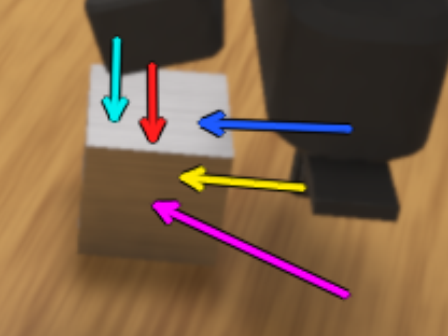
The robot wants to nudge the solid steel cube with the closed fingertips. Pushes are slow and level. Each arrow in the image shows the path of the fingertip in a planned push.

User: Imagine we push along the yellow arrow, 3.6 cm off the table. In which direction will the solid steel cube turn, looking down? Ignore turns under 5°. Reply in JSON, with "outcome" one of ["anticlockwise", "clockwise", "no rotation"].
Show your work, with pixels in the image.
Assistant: The push goes from [302, 187] to [184, 177].
In the image, it goes mostly left.
The center of mass is at [152, 163]. Projected to the push's height, it's at [155, 137].
The push's line passes below the center of mass.
Pushing left, below the center of mass, turns it clockwise.
Answer: {"outcome": "clockwise"}
